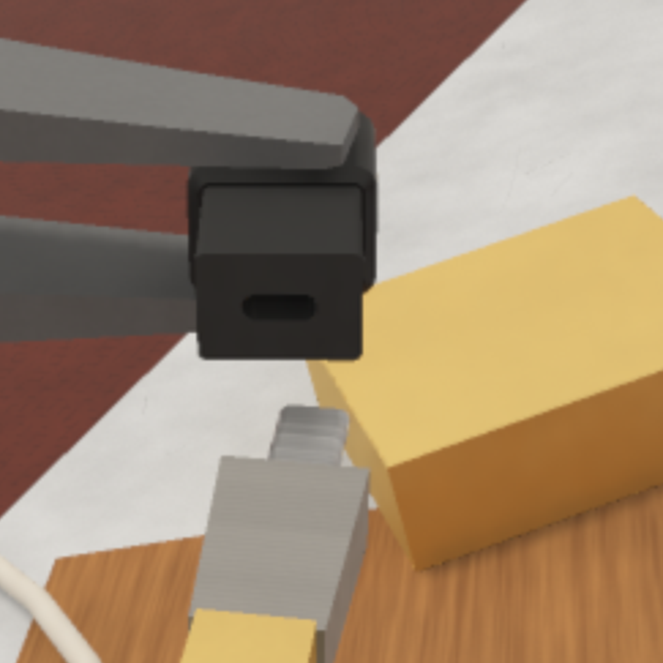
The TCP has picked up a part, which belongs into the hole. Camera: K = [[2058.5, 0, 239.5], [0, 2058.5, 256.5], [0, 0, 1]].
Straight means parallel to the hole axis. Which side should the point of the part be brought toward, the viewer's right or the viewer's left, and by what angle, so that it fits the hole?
The viewer's left, 7°
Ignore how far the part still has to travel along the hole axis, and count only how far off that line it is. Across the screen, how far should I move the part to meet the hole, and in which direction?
3 mm to the left
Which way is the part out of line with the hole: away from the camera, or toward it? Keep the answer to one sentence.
It is out of line away from the camera.
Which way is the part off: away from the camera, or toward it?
away
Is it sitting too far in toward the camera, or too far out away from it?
Too far out away from it
